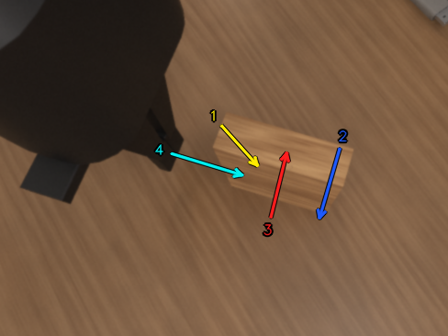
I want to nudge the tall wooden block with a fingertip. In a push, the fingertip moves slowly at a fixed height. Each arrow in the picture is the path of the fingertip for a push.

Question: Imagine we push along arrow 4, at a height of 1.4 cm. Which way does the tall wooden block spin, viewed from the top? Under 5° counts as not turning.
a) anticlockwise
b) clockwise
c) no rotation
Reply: c
